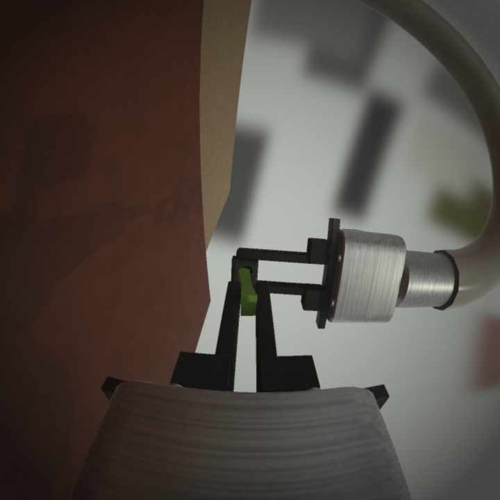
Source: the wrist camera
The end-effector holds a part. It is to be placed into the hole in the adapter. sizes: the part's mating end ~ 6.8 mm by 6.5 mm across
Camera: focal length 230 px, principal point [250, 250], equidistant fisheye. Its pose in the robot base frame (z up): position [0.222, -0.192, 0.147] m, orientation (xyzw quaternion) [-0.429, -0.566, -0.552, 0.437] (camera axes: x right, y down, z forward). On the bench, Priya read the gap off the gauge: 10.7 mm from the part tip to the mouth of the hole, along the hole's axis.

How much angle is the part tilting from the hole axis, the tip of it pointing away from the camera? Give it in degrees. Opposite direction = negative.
0
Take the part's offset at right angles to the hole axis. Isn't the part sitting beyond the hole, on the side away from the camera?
No
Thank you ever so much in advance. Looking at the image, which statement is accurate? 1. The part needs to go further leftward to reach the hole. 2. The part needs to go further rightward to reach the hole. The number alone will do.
2
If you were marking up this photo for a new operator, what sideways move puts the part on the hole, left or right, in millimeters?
Right, 3 mm
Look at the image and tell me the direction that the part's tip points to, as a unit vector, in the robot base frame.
[-0.18, 0.97, -0.13]
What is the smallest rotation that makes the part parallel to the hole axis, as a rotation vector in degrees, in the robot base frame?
[3, 1, 1]
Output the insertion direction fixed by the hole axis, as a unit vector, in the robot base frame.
[-0.20, 0.98, -0.07]
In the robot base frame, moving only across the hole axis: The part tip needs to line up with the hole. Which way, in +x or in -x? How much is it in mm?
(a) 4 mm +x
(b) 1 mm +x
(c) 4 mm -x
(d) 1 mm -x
b
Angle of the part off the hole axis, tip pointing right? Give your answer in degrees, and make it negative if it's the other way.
-4
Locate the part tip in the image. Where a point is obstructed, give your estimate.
[243, 271]
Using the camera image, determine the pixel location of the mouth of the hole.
[247, 270]
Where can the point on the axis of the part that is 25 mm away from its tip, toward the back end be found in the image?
[245, 284]
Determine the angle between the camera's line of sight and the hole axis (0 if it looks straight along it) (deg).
16
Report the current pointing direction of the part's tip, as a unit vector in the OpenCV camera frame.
[-0.07, -0.19, 0.98]
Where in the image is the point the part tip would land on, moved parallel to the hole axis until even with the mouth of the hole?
[243, 267]
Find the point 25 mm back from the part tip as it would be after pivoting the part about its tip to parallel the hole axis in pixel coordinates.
[242, 284]
